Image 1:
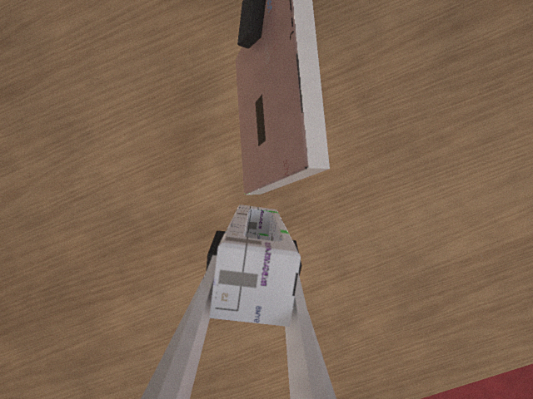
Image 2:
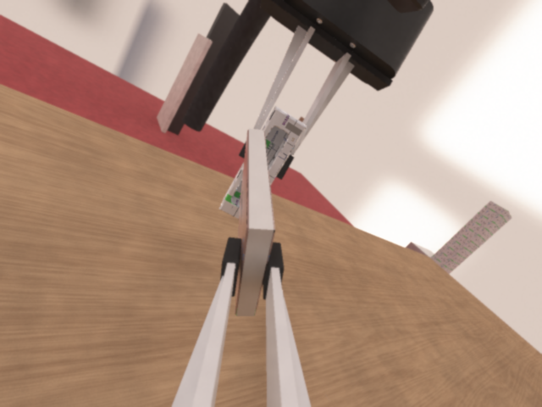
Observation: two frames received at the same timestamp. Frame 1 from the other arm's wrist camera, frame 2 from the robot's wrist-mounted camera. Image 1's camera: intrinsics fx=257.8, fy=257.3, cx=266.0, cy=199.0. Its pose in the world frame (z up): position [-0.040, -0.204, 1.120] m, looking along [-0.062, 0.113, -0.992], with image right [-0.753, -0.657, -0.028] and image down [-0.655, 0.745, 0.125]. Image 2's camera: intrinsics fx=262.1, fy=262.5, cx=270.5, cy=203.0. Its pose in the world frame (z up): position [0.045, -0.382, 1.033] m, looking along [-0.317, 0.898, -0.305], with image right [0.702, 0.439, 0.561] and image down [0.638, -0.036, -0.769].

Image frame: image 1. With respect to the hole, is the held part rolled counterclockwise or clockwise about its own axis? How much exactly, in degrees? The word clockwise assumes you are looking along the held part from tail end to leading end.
22° counterclockwise
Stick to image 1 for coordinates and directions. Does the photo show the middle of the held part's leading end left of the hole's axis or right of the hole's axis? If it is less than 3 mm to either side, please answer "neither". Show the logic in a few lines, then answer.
Leading end at (277, 184), hole at (261, 220)
Gap along the axis ≈ 21.0 mm
Pushed straight in, it lands at (272, 221)
Its miss has a component of 10.4 px right
Scale that way ≈ 1.78 px/mm
Offset = 10.4 / 1.78 = 5.8 mm
=> right
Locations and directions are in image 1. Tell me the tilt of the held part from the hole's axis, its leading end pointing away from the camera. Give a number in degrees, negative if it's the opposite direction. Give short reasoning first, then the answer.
If it were straight, the held part would be seen about 87° from end-on
It's seen about 99° from end-on
Its tail end leans 99 - 87 = 12° away from the camera, so its leading end points toward the camera
=> -12
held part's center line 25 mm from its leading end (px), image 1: (274, 141)
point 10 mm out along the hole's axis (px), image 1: (264, 202)
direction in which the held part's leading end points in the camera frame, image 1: [0.07, 0.99, -0.11]
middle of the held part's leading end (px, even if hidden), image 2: (250, 174)
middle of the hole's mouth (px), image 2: (258, 170)
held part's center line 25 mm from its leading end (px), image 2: (250, 193)
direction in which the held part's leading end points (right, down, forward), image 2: [-0.06, -0.65, 0.76]
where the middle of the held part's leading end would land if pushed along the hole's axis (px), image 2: (252, 167)
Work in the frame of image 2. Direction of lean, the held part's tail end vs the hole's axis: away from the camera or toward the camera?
away
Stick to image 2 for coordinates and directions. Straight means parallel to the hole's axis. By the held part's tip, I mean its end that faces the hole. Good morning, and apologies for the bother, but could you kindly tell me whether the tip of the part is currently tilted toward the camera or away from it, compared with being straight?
Toward
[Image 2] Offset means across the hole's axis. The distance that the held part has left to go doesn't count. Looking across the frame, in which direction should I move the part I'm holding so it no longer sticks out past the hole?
To the right.
